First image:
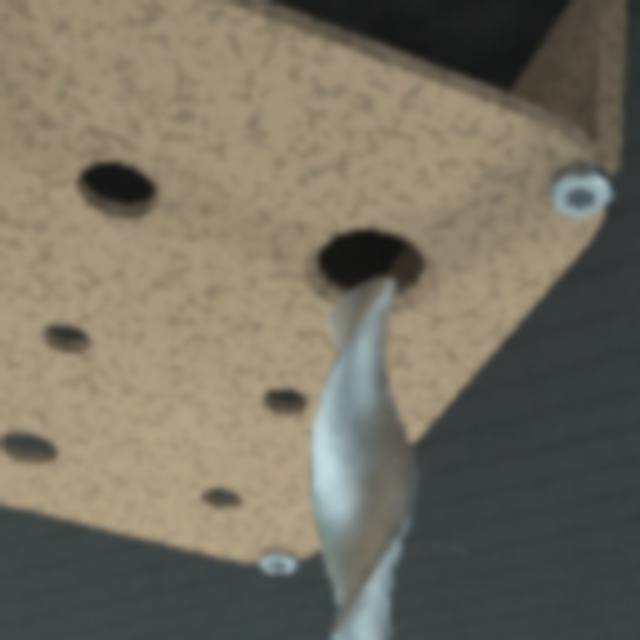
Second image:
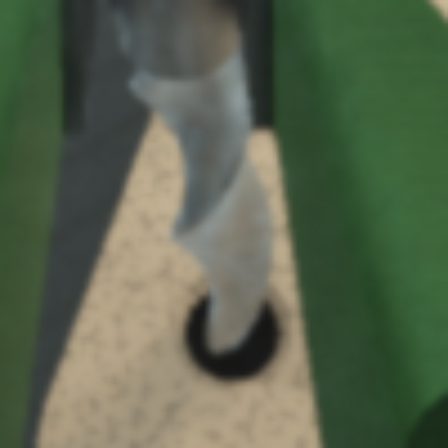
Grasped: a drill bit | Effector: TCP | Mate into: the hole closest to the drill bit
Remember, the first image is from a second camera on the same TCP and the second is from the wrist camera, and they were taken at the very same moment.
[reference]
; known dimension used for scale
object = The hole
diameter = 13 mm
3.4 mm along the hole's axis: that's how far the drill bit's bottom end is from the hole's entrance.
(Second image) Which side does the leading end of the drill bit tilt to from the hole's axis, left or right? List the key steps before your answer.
Leading end at (236, 308)
50 mm back along its center line: (196, 99)
If it were straight, that would be at (238, 129)
The difference has a component of 43.1 px left
At about 9.42 px/mm, that's 43.1 / 9.42 = 4.6 mm
Its tail end leans asin(4.6 / 50) = 5° that way, so its leading end points right
Answer: Right
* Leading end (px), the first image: (361, 305)
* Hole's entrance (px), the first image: (369, 273)
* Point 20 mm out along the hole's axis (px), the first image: (356, 424)
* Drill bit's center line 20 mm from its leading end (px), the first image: (363, 464)
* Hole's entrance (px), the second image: (232, 329)
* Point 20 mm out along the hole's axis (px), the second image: (232, 269)
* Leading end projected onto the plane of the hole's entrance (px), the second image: (236, 317)
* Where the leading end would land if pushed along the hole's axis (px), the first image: (364, 280)
